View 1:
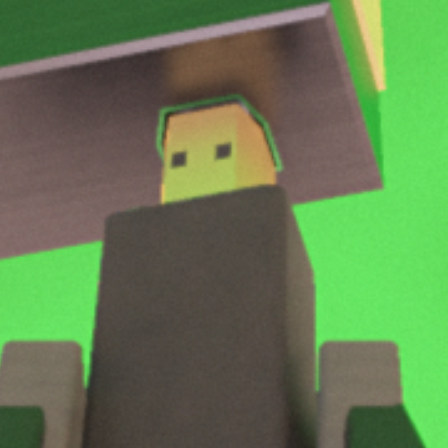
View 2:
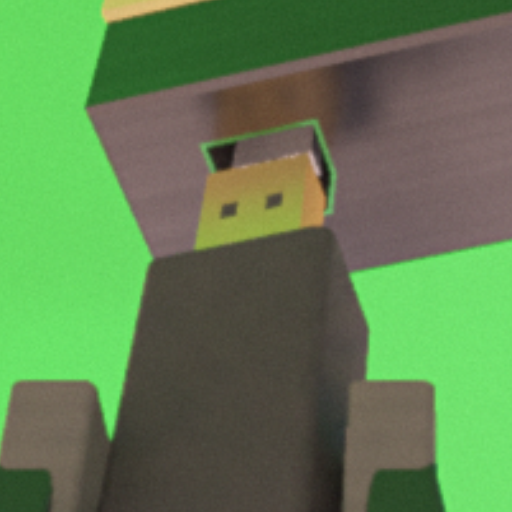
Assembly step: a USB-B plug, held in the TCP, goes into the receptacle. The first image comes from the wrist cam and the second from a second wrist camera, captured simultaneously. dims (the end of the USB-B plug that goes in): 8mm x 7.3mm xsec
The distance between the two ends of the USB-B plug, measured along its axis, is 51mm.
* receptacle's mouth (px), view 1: (214, 141)
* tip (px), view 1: (215, 142)
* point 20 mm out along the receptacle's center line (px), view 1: (206, 318)
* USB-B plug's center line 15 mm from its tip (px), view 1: (210, 273)
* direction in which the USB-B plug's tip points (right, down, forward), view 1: [-0.02, -0.64, 0.77]
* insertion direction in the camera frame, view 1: [-0.01, -0.64, 0.77]
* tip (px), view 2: (273, 200)
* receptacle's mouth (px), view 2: (275, 177)
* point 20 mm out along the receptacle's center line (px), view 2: (253, 340)
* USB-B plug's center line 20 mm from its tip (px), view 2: (250, 367)
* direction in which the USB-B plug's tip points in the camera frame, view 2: [0.00, -0.67, 0.74]
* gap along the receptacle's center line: 1.5 mm
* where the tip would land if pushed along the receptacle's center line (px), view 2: (274, 189)
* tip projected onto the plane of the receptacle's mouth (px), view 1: (216, 130)

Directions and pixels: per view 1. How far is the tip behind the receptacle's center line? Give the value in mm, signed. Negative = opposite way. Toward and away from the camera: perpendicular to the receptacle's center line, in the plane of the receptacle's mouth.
-1.1

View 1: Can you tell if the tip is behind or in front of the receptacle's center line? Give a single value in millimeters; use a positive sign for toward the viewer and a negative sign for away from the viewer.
1.1

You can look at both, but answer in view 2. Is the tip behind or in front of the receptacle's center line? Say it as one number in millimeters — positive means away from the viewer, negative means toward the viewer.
1.1

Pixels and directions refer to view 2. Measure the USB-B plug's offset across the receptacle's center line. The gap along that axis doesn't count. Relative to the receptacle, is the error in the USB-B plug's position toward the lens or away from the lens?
Away from the lens
